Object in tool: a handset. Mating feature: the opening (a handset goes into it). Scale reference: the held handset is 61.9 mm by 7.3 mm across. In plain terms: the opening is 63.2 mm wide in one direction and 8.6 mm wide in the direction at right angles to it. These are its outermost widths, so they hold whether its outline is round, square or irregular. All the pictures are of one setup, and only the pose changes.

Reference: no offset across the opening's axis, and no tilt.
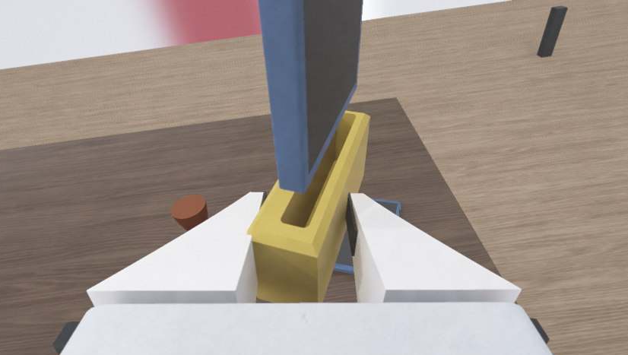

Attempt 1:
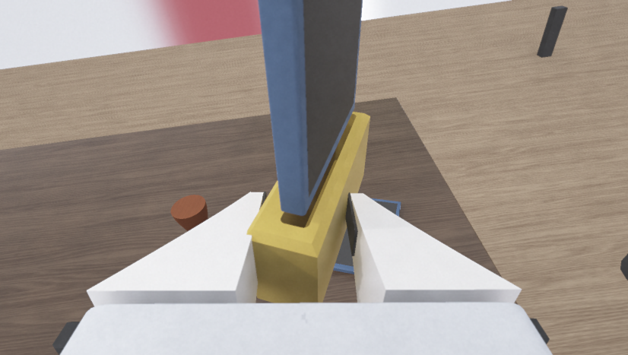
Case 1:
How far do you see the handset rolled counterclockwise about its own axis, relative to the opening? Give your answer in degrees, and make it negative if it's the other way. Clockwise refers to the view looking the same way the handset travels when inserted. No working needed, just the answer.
0

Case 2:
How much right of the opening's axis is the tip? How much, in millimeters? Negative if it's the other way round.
-0.3

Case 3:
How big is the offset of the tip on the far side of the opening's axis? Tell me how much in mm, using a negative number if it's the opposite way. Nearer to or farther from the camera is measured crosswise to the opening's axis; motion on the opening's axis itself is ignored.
0.2

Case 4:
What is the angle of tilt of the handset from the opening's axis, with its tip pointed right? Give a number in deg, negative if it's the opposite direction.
0

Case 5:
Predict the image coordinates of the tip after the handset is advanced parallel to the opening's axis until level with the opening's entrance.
(324, 158)

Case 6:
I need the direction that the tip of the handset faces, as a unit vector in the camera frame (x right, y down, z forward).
[0.00, 0.75, 0.67]

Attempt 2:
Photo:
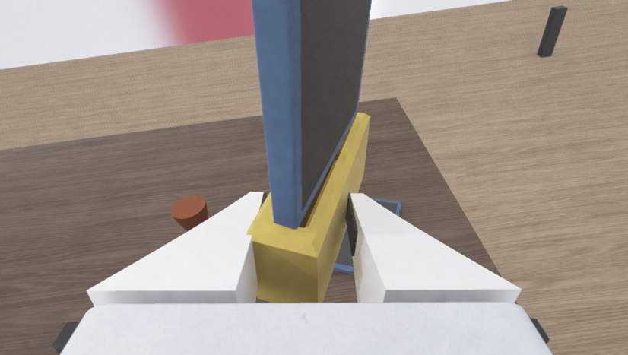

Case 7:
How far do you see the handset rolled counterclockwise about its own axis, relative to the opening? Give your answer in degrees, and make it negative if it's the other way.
-3

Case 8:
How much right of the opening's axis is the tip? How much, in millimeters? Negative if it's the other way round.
-0.9

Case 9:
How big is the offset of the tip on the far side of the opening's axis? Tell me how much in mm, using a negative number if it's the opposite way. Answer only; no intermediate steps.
-3.1

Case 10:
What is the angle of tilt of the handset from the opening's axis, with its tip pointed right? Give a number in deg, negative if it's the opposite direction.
-2

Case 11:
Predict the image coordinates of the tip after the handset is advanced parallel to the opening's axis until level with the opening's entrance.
(322, 163)

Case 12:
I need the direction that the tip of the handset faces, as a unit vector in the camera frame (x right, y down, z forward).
[-0.03, 0.71, 0.70]

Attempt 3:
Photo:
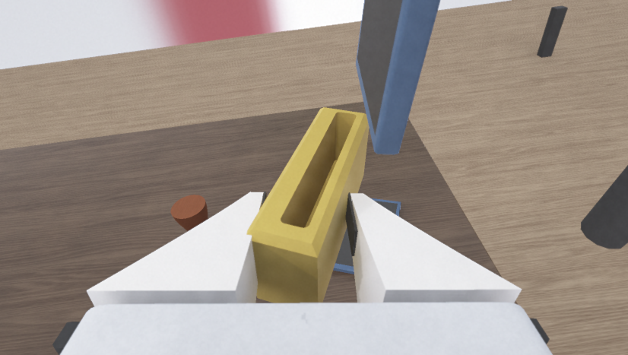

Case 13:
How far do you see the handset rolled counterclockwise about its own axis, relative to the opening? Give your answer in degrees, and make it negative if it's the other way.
18

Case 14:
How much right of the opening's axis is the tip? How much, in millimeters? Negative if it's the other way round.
15.3

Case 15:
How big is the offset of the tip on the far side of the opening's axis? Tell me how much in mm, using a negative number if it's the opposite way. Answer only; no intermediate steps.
18.8

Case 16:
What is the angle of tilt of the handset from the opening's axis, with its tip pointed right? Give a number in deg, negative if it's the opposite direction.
-3

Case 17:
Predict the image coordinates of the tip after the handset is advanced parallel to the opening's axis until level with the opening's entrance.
(369, 130)

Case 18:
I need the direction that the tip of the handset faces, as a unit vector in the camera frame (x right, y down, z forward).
[-0.05, 0.73, 0.68]

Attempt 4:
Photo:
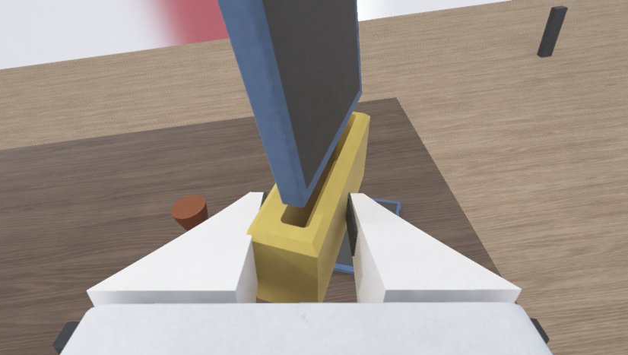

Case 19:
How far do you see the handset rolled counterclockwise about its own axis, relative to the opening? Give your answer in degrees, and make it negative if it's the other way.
-4

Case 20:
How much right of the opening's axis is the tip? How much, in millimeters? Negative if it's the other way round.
1.2

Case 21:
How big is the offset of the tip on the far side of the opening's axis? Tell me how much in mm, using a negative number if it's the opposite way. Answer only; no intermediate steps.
3.4

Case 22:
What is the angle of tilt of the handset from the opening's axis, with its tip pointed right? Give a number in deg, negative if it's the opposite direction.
8

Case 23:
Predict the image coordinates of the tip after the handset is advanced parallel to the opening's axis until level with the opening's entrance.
(328, 152)

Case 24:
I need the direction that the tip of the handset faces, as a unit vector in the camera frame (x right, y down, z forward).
[0.14, 0.71, 0.69]

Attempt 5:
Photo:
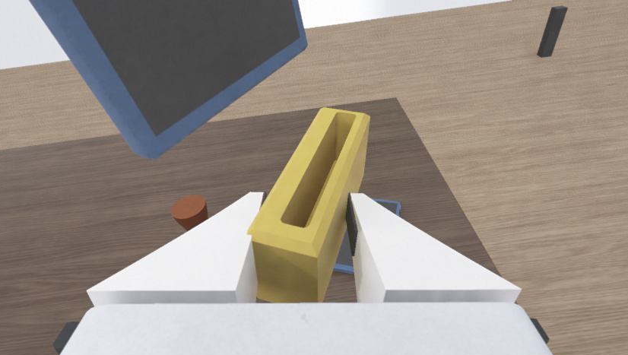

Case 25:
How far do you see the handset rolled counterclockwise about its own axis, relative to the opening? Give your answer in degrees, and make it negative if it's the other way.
-16

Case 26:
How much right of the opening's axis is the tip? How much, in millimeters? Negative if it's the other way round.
-25.0

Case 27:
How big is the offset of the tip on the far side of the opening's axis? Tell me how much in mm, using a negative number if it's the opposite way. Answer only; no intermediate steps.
-3.4

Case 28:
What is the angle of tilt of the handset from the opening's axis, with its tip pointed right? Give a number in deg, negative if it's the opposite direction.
11

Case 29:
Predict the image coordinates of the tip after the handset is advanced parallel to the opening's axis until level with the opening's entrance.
(251, 170)

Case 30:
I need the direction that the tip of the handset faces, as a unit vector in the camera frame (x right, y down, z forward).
[0.19, 0.74, 0.65]

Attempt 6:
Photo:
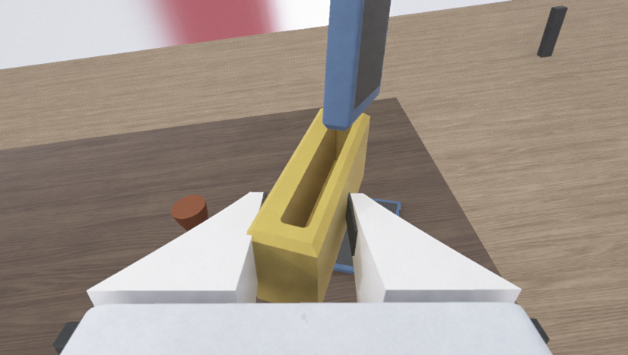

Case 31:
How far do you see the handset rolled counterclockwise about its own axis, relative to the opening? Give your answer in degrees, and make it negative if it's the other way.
0

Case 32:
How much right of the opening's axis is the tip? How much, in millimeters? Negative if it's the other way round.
10.0

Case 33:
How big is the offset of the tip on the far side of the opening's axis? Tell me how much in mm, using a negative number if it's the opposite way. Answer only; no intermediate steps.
8.3

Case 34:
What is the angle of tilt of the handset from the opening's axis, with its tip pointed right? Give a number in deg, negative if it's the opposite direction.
-2

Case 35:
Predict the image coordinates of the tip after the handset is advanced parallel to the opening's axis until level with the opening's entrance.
(354, 145)

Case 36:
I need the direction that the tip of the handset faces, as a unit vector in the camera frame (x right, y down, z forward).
[-0.05, 0.91, 0.40]

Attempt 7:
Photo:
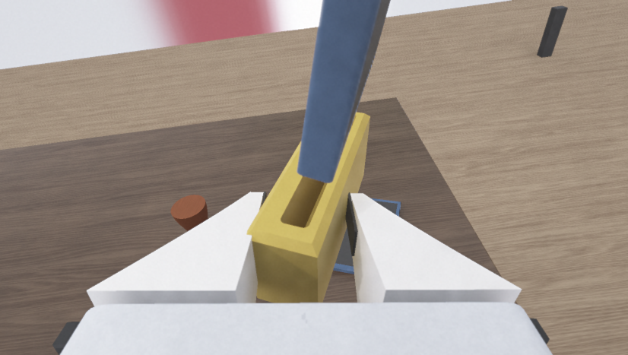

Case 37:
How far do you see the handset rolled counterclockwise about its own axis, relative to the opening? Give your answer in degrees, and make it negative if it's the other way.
3

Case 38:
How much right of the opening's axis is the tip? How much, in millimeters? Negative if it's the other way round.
5.1

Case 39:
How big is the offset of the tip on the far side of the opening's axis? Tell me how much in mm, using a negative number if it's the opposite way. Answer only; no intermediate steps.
-12.9

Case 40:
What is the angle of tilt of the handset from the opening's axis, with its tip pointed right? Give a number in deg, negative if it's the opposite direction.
-9

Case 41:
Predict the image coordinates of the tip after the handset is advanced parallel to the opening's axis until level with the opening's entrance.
(340, 184)

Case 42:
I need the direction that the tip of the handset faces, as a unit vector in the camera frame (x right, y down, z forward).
[-0.15, 0.69, 0.70]
